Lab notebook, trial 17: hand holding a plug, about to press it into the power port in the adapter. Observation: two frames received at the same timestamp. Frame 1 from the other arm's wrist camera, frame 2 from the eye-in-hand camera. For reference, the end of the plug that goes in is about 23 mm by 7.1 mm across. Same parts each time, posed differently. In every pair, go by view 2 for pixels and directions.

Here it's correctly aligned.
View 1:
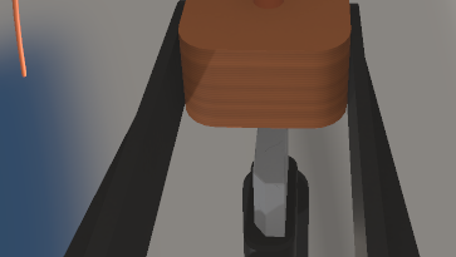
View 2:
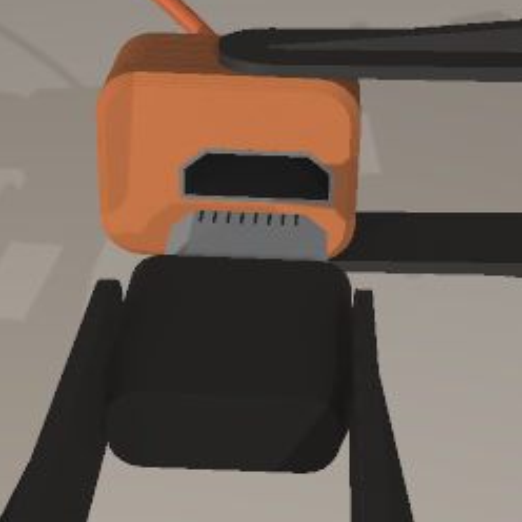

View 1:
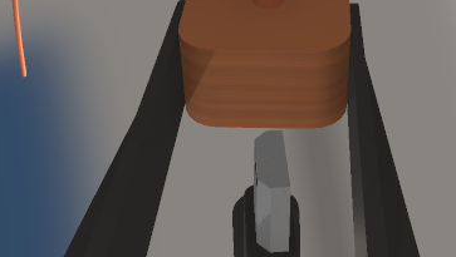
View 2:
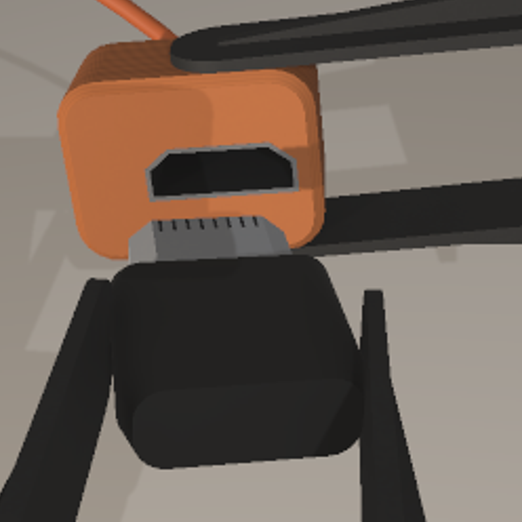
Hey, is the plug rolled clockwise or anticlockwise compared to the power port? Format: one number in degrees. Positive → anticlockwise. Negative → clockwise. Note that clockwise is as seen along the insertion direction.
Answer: -7

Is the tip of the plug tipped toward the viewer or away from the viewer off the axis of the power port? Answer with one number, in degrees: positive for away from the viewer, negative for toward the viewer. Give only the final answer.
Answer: 4

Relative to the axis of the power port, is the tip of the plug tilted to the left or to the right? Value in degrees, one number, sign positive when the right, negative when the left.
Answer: -11

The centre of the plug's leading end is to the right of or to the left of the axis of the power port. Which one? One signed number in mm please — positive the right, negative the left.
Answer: 0
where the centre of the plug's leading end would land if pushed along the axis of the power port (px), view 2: (220, 171)
